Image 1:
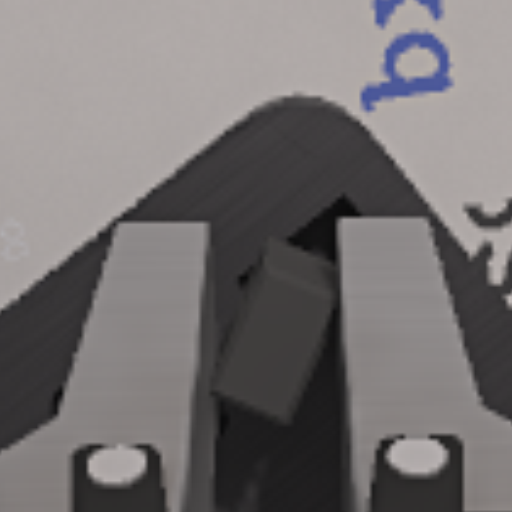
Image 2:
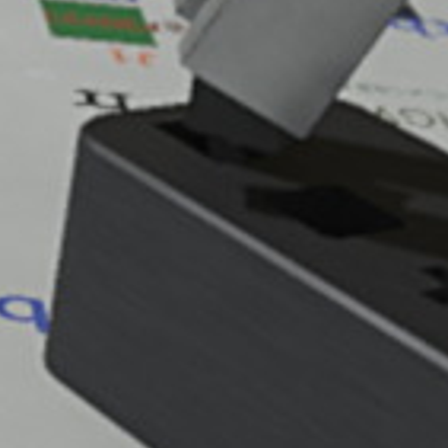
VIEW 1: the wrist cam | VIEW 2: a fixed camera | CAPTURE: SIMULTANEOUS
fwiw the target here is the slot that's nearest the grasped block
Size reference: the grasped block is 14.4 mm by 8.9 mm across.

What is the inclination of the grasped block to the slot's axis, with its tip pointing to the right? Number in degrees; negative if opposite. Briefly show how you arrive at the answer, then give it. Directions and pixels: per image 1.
Tip at (278, 306)
20 mm back along its center line: (275, 340)
If it were straight, that would be at (275, 340)
The difference has a component of 0.0 px to the left
At about 9.95 px/mm, that's 0.0 / 9.95 = 0.0 mm
Its back end leans asin(0.0 / 20) = 0° that way
So: 0
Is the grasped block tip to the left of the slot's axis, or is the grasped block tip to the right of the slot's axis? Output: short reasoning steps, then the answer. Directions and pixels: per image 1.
Tip at (278, 306), slot at (318, 272)
Gap along the axis ≈ 3.0 mm
Pushed straight in, it lands at (279, 302)
Its miss has a component of 39.8 px to the left
Scale that way ≈ 8.61 px/mm
Offset = 39.8 / 8.61 = 4.6 mm
So: left
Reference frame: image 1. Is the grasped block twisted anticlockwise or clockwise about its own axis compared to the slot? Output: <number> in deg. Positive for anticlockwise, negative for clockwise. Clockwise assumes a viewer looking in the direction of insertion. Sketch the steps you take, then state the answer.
Across its tip, its midline runs from (249, 294) to (308, 319)
Matched to the slot, that would run from (258, 282) to (298, 331)
So it's rolled about 27° anticlockwise
So: 27
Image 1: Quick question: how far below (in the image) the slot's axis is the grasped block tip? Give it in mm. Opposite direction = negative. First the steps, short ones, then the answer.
Tip at (278, 306), slot at (318, 272)
Gap along the axis ≈ 3.0 mm
Pushed straight in, it lands at (279, 302)
Its miss has a component of 30.0 px toward the bottom of the picture
Scale that way ≈ 8.41 px/mm
Offset = 30.0 / 8.41 = 3.6 mm
So: 3.6
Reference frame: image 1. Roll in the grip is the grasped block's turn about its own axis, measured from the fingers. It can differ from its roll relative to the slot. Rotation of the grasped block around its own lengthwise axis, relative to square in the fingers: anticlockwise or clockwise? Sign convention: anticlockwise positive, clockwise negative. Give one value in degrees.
-25
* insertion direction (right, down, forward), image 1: [-0.06, -0.15, 0.99]
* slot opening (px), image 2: (211, 140)
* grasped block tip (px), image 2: (239, 136)
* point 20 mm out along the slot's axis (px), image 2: (234, 11)
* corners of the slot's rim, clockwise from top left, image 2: (149, 123), (203, 116), (273, 156), (218, 164)
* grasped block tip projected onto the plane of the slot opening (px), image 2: (236, 154)
